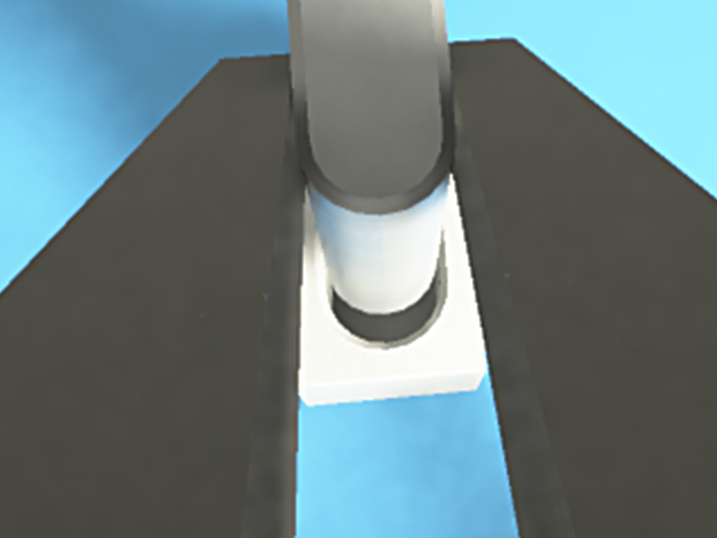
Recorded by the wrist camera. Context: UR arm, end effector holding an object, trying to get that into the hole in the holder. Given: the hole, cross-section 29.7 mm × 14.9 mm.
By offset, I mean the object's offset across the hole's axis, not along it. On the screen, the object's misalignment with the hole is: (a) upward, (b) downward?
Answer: (a) upward
